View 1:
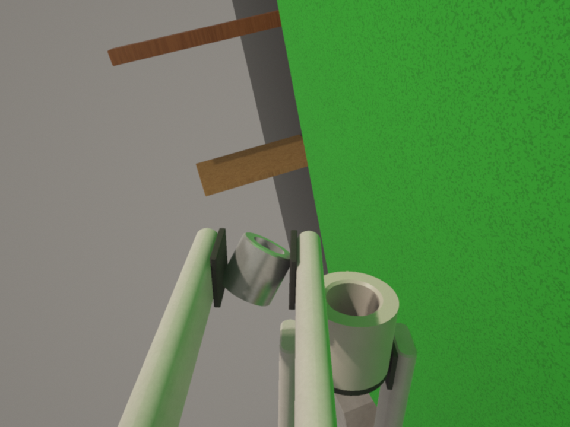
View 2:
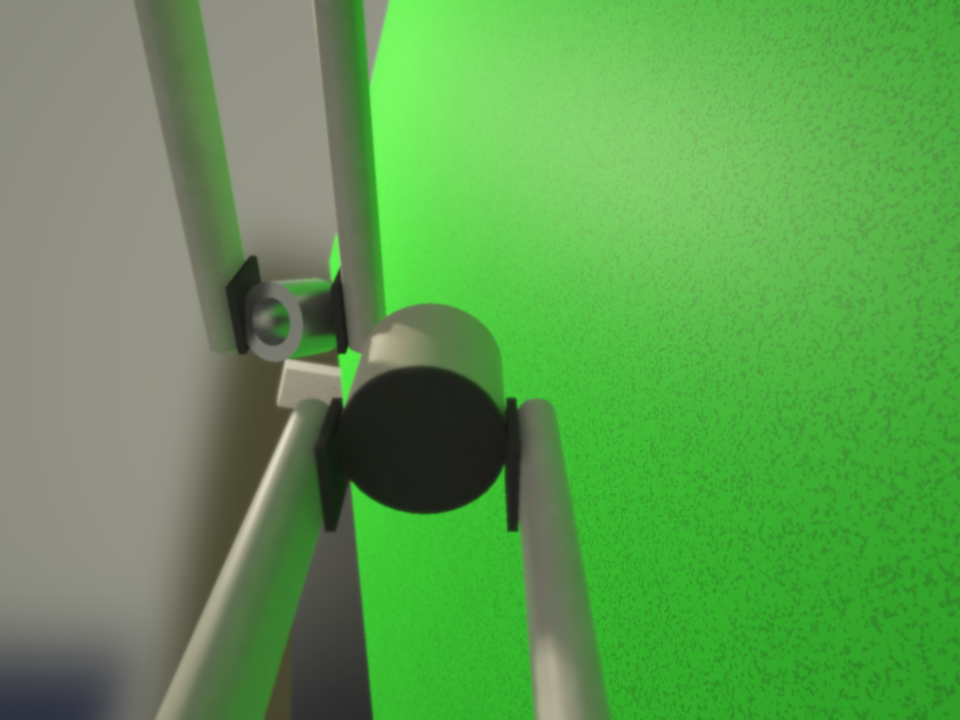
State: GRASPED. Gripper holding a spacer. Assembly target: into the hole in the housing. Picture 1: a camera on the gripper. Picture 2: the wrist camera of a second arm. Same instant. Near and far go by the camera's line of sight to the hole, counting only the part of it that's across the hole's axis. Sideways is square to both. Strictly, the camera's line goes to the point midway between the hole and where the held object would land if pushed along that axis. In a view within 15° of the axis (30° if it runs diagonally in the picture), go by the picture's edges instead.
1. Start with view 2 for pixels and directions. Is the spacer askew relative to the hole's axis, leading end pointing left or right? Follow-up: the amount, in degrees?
left, 31°
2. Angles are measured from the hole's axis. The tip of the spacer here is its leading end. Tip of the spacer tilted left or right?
Left
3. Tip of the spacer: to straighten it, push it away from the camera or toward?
Away
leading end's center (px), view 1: (245, 290)
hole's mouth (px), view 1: (353, 296)
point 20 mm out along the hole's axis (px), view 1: (358, 245)
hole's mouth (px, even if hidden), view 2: (432, 368)
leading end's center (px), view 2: (271, 321)
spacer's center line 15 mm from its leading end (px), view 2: (315, 316)
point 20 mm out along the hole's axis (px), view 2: (437, 328)
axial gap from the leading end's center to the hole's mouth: 7 mm
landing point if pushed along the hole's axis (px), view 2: (262, 335)
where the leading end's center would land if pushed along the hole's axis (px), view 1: (246, 308)
